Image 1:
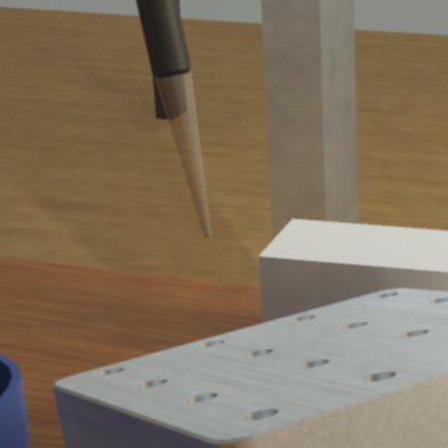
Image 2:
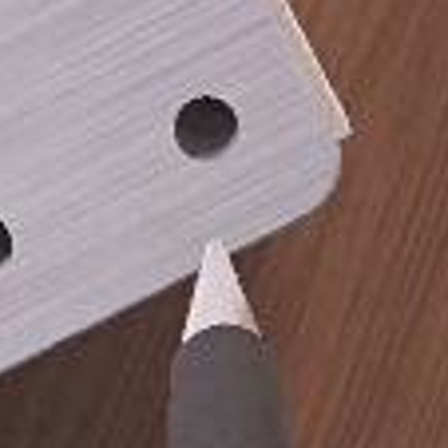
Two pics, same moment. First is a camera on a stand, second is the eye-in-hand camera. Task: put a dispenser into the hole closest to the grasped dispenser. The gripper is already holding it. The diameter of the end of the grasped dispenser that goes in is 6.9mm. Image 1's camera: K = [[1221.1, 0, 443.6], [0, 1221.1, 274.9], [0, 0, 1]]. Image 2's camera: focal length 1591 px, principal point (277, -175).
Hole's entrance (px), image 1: (260, 414)
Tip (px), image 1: (208, 236)
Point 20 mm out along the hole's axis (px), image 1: (242, 321)
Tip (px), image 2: (214, 245)
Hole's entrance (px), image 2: (206, 128)
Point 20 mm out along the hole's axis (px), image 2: (198, 165)
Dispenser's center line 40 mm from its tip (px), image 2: (226, 413)
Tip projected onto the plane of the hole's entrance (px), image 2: (227, 157)
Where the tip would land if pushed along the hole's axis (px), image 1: (244, 420)
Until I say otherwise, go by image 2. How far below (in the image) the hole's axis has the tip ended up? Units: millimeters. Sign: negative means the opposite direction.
3.4
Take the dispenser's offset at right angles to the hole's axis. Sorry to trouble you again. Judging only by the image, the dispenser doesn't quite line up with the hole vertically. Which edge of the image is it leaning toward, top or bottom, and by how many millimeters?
Bottom, 3.4 mm
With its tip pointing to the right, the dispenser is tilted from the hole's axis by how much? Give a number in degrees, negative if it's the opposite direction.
-3
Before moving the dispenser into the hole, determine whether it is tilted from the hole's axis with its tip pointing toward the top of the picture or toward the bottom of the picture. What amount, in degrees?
Up, 1 degree
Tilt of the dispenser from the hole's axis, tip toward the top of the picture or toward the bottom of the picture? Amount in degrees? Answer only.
Up, 1 degree
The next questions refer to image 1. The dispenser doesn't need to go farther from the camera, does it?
Yes, it does.
